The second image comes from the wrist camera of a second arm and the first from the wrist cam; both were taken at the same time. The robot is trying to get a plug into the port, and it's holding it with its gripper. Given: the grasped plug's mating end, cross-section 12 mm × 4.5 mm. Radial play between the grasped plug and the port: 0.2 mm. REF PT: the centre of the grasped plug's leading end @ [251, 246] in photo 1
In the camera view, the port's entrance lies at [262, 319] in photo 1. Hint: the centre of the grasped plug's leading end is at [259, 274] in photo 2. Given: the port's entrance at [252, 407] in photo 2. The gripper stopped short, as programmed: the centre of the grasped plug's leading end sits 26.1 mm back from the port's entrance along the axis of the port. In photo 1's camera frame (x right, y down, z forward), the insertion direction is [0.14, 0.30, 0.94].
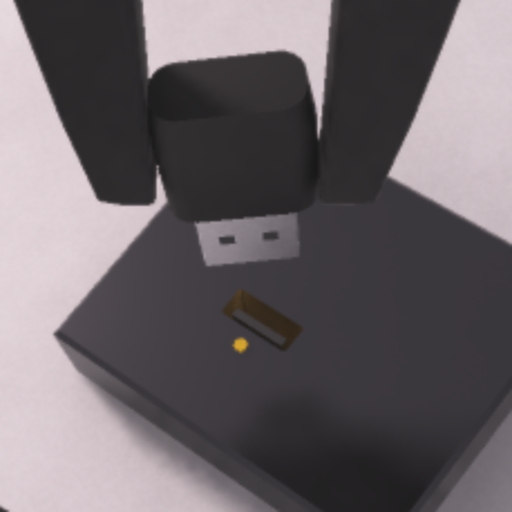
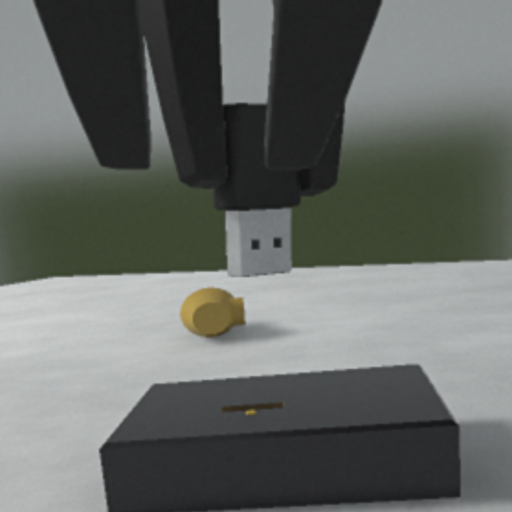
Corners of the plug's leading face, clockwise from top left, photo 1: [203, 235], [297, 226], [300, 257], [205, 267]
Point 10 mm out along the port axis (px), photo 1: [253, 285]
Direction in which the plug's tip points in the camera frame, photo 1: [0.09, 0.27, 0.96]
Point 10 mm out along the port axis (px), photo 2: [248, 357]
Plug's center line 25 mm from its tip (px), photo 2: [256, 133]
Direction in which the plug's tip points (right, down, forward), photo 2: [0.04, 0.96, 0.27]
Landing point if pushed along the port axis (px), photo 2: [271, 408]
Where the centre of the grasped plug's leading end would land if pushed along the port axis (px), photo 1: [273, 342]
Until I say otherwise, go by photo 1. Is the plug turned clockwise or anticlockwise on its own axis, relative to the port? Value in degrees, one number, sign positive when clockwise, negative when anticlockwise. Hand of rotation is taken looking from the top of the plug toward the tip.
-41
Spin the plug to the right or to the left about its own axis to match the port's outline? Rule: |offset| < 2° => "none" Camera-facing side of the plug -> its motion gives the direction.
Left
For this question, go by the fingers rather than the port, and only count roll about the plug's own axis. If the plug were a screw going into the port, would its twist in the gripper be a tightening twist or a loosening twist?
It would be a loosening twist of 3 degrees.
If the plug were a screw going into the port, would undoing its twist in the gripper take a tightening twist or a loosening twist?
It would take a tightening twist of 3 degrees.
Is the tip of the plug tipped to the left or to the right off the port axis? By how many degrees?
Left, 2°
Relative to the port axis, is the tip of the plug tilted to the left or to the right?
Left
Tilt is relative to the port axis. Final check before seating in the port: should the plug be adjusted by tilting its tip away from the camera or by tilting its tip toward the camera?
It should be adjusted by tilting its tip 2° toward the camera.
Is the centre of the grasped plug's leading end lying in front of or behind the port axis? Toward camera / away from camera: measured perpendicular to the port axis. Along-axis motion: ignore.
In front
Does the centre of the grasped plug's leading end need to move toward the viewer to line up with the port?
No
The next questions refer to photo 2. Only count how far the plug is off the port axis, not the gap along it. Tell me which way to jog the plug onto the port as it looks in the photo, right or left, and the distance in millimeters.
Left, 3.6 millimeters
